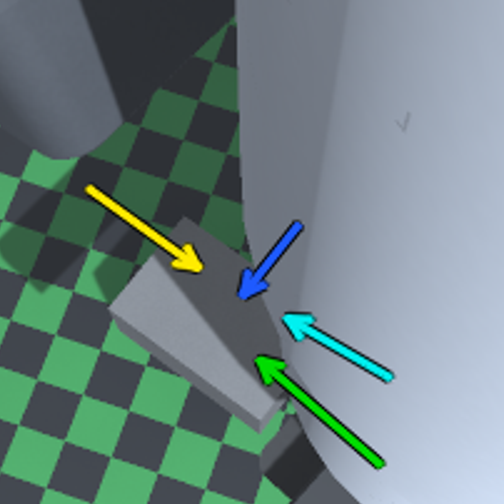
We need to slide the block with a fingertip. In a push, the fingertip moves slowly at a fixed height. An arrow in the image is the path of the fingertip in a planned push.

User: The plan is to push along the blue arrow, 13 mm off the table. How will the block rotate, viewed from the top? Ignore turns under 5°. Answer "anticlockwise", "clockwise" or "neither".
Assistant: neither
